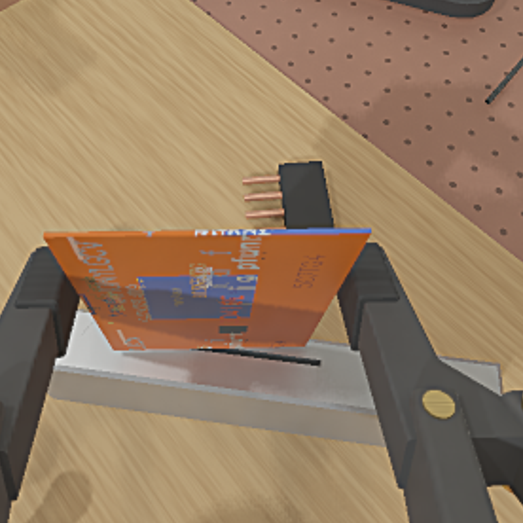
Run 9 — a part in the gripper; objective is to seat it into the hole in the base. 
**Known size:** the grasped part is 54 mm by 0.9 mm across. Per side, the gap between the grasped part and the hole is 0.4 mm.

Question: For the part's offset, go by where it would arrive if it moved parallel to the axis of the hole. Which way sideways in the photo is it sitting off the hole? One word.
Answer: left
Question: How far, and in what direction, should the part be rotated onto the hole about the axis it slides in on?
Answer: 9 degrees clockwise
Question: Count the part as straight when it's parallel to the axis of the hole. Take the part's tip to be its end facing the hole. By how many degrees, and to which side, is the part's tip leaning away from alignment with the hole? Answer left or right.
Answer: 2 degrees, left
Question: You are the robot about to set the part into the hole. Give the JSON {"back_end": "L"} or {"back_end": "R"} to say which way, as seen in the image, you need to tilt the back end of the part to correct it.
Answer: {"back_end": "L"}
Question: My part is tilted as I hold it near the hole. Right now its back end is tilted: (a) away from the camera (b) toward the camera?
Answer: b
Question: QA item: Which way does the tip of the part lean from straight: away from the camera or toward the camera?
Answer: The tip leans 4° away from the camera.
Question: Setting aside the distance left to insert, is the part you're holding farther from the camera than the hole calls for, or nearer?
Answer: Farther
